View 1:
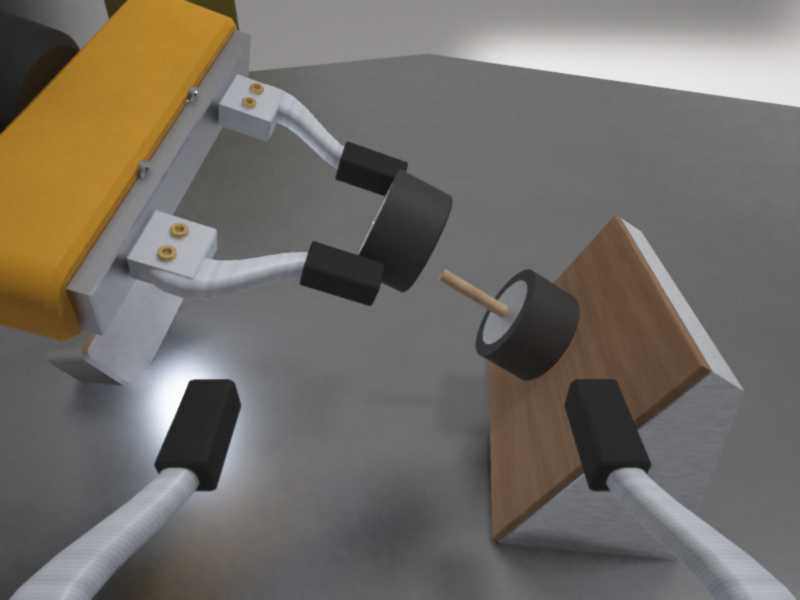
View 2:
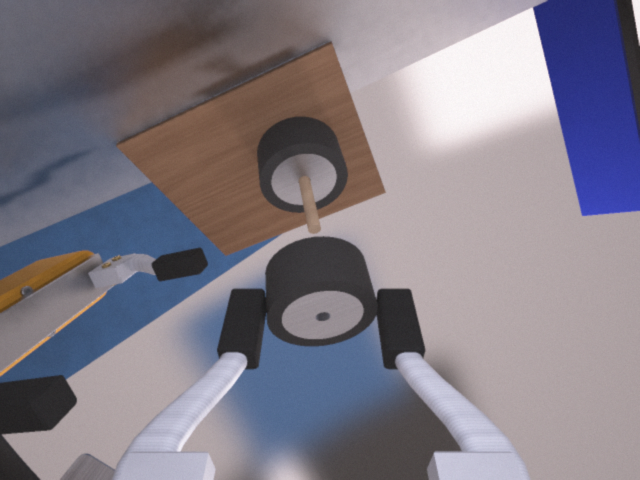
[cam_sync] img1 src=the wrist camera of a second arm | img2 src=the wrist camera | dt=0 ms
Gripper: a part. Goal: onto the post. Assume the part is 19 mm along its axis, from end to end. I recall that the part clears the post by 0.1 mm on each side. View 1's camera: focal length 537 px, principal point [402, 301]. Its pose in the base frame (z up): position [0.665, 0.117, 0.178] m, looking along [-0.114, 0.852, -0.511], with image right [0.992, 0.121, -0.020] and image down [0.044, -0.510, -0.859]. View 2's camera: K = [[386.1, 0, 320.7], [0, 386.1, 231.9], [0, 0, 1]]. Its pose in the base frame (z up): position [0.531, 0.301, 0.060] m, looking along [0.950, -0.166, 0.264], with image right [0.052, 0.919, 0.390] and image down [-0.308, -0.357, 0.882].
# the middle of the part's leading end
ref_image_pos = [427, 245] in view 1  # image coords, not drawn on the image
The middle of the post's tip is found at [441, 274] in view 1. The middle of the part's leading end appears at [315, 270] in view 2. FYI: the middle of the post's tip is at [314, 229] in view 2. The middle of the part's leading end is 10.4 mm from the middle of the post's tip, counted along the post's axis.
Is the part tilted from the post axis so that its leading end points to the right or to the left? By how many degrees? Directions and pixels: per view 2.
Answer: right, 2 deg

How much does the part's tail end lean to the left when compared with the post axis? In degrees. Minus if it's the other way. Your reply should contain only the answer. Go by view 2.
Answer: 2

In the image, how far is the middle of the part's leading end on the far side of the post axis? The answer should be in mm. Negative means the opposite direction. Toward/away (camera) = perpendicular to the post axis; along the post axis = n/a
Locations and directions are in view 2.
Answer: 9

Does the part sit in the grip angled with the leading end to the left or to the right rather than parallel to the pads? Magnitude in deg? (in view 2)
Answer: left, 7 deg

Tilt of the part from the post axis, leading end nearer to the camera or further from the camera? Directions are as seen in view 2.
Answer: further

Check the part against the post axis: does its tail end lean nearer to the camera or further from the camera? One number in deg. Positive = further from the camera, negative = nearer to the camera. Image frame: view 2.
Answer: -4
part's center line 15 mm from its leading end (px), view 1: [385, 224]
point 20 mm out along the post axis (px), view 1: [390, 243]
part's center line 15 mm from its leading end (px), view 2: [321, 307]
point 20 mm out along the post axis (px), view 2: [324, 276]
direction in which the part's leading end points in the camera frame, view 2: [-0.13, -0.68, 0.72]
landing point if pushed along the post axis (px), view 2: [311, 247]
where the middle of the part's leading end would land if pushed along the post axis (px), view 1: [454, 262]

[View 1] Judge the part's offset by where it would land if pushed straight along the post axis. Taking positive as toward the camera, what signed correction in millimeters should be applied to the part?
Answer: -8 mm

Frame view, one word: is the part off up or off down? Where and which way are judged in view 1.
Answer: up

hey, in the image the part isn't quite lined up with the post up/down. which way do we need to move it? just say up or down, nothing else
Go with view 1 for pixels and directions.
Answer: down
